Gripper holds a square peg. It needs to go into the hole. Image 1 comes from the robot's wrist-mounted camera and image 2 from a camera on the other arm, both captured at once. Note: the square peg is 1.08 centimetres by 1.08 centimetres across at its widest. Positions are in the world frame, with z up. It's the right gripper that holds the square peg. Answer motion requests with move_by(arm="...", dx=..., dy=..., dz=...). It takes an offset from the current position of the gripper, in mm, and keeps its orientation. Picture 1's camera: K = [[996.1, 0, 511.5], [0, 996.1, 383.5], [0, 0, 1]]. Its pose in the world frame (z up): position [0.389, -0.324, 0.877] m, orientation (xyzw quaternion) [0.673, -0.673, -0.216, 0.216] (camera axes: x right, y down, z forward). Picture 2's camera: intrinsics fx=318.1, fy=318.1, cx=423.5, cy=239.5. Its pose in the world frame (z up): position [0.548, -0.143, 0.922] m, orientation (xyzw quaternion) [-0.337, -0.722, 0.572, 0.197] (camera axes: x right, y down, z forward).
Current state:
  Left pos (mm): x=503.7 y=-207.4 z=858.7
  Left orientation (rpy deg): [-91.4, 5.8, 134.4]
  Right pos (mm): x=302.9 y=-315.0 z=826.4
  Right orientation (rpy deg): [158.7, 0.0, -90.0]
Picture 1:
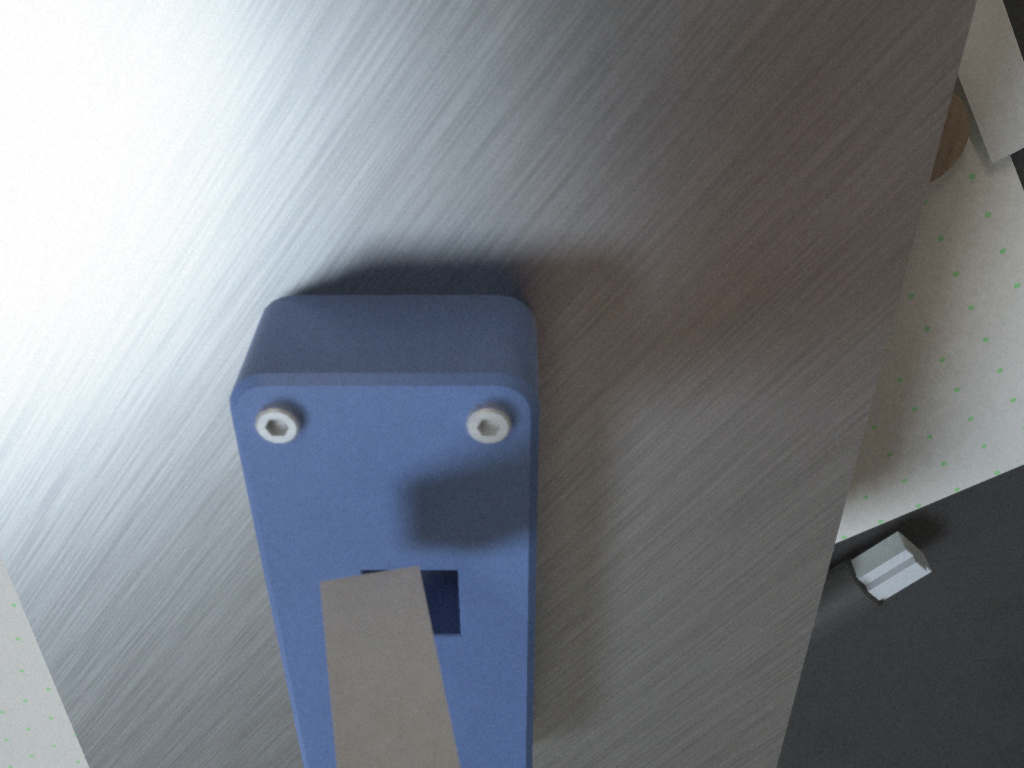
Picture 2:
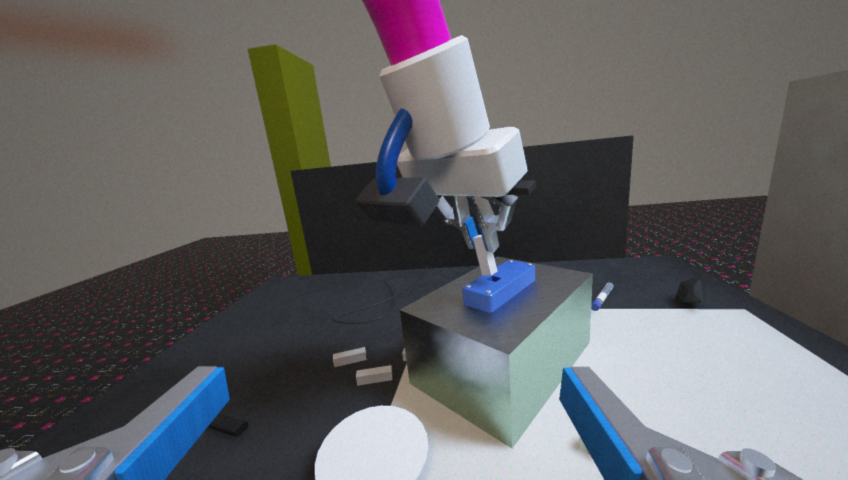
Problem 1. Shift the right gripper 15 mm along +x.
move_by(arm="right", dx=15.0, dy=0.0, dz=0.0)
